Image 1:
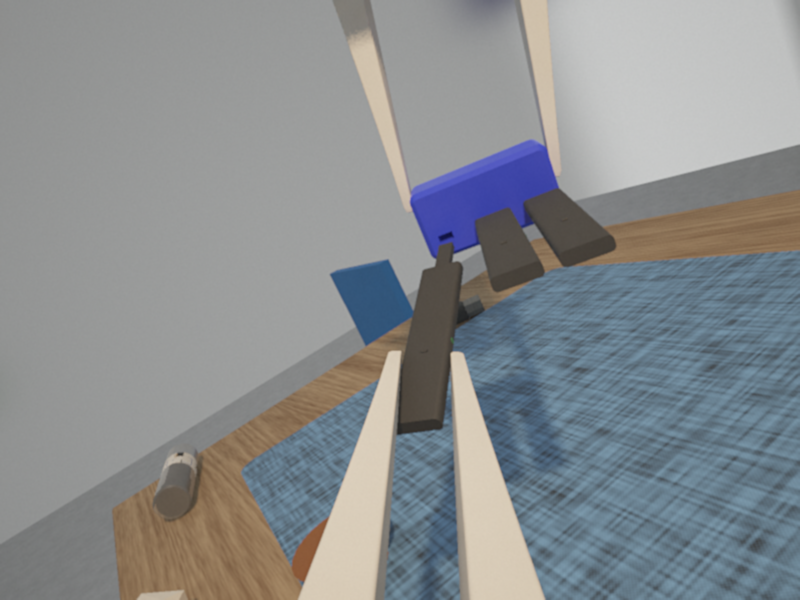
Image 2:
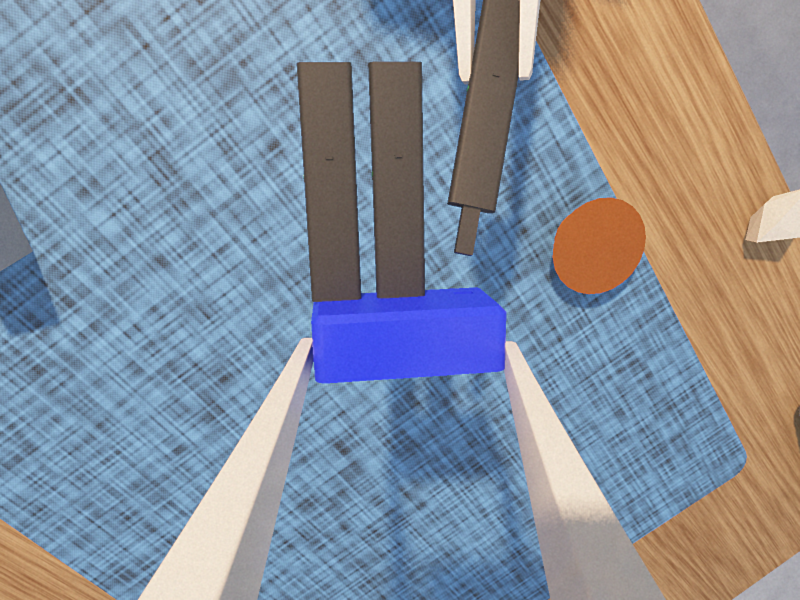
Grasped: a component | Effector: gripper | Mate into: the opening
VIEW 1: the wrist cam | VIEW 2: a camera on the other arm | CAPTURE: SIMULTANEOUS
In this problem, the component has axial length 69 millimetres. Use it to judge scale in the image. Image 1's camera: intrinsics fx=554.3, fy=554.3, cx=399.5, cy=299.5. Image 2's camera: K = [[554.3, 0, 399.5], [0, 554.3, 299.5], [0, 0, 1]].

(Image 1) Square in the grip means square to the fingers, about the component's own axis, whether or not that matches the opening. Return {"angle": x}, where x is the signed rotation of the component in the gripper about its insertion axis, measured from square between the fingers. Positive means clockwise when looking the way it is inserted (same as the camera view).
{"angle": -23}
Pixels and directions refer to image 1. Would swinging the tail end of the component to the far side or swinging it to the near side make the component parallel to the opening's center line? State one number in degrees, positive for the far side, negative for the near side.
-19
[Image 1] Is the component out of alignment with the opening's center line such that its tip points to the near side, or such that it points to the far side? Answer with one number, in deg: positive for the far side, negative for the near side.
-19
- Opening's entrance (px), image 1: (446, 237)
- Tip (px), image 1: (446, 245)
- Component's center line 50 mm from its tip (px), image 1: (426, 364)
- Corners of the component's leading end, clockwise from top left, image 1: (438, 244), (452, 241), (454, 246), (441, 250)
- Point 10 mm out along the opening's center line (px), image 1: (446, 245)
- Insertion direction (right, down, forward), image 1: [0.06, -0.37, 0.93]
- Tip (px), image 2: (463, 254)
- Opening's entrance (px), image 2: (463, 292)
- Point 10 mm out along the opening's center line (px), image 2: (463, 255)
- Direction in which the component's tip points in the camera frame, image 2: [-0.18, 0.98, -0.06]
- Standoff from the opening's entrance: 10 mm
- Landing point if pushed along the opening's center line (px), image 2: (463, 292)
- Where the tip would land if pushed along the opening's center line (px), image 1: (446, 237)
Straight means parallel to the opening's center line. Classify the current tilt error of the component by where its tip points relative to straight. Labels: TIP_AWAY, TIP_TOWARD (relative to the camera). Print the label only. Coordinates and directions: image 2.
TIP_TOWARD
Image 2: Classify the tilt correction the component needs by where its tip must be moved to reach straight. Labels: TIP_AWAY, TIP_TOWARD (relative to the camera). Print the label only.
TIP_AWAY
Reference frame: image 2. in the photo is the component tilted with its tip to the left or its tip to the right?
left
